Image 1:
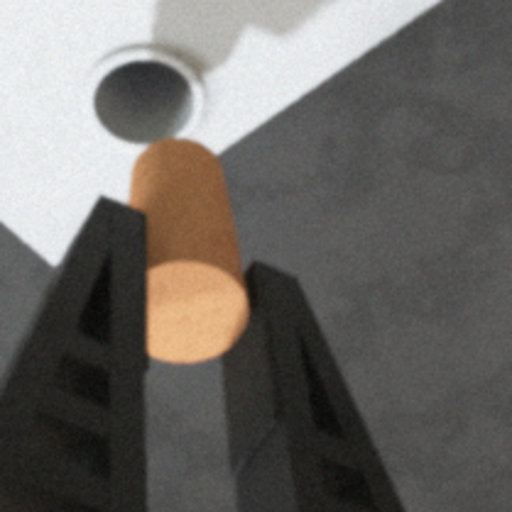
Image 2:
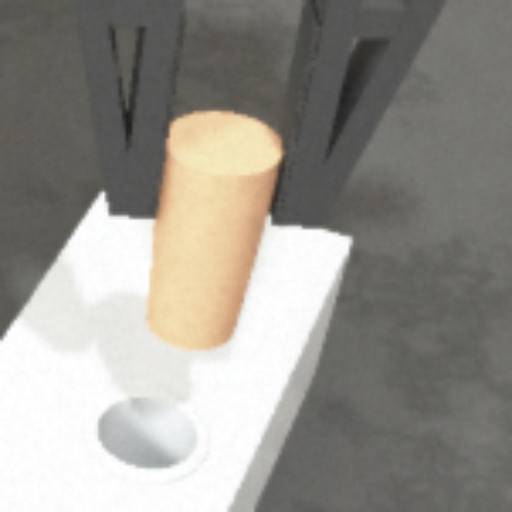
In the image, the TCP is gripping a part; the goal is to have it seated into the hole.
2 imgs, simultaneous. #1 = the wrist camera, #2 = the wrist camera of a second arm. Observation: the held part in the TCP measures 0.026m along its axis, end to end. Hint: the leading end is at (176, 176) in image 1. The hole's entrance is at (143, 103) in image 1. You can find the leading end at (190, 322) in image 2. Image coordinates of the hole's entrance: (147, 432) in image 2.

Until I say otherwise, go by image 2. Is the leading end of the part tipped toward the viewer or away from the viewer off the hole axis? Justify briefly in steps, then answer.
If it were straight, the part would be seen about 50° from end-on
It's seen about 52° from end-on
Its back end leans 52 - 50 = 2° away from the viewer, so its leading end points toward the viewer
Answer: toward

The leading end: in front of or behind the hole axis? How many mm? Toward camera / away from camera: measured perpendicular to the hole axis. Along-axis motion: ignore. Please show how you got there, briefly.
Image 2: leading end at (190, 322), hole at (147, 432)
Image 1: leading end at (176, 176), hole at (143, 103)
Let g be the gap along the axis, d the offset away from image 2's camera, and s the offset to the right in image 2
s ≈ 2.8 mm
In image 2 it looks 14.4 mm out along the axis: 0.71 g + 0.7 d - 0.01 s = 14.4
In image 1 it looks 8.7 mm out along the axis: 0.54 g - 0.68 d + 0.5 s = 8.7
Solving: g = 17.3 mm, d = 3.0 mm
Answer: behind, 3.0 mm
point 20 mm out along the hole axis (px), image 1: (143, 194)
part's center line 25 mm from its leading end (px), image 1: (183, 308)
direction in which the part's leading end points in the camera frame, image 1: [0.02, -0.52, 0.85]
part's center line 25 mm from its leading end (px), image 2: (221, 149)
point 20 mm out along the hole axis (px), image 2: (168, 317)
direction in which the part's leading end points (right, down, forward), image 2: [-0.02, 0.73, 0.69]
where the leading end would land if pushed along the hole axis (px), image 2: (171, 421)
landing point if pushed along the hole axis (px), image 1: (174, 98)

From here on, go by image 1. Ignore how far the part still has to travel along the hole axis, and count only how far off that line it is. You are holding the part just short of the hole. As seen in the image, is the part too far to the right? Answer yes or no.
Yes
